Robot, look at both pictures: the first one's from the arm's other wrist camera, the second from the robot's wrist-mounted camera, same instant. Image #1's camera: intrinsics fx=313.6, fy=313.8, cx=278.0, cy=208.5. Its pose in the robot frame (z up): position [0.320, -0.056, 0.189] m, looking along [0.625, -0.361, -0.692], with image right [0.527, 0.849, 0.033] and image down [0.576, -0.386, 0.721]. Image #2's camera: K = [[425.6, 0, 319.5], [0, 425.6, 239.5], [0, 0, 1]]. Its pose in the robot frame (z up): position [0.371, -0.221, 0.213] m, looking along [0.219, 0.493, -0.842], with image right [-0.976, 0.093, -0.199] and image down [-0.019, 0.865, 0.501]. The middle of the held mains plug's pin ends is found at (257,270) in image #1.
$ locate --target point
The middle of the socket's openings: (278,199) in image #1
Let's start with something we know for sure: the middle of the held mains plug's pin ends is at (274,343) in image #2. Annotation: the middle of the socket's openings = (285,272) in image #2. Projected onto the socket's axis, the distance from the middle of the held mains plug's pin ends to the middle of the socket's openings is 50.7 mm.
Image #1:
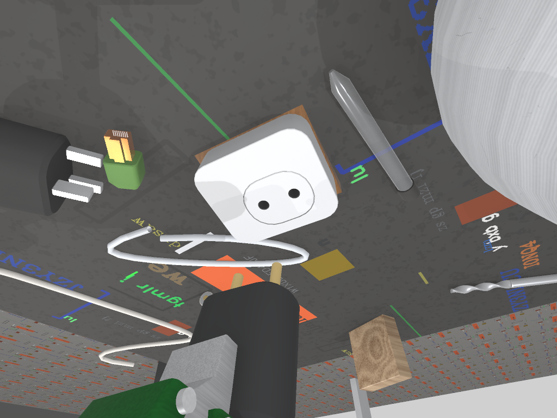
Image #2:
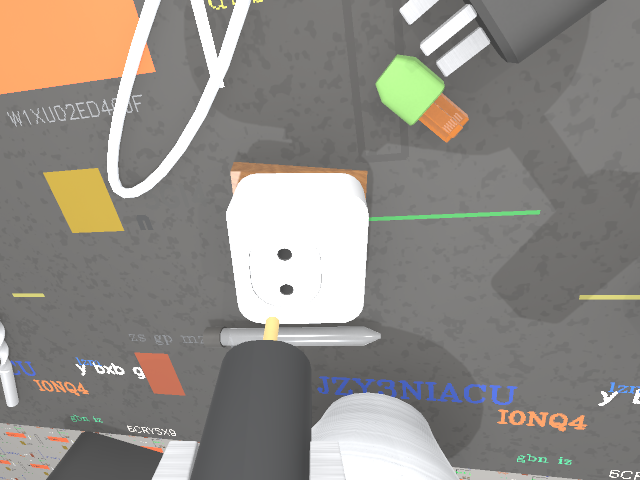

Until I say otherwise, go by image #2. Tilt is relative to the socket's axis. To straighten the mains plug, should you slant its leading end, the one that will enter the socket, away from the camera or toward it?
toward
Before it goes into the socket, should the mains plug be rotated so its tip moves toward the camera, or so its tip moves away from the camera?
It should be rotated so its tip moves toward the camera.
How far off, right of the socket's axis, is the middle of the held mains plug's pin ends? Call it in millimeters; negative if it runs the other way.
-1.0
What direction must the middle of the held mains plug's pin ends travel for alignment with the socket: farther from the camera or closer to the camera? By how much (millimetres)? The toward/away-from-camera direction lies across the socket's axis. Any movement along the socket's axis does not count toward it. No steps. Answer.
Farther, 7.0 mm
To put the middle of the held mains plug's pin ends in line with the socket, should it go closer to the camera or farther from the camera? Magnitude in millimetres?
Farther, 7.0 mm
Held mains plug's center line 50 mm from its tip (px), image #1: (234,392)
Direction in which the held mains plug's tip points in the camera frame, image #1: [0.09, -0.59, 0.80]
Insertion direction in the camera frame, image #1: [0.06, -0.59, 0.81]
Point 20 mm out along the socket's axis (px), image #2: (282,301)
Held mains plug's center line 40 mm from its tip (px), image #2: (259,454)
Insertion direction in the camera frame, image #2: [0.00, -0.51, 0.86]
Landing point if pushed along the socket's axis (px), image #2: (285,259)
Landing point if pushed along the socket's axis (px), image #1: (267,203)
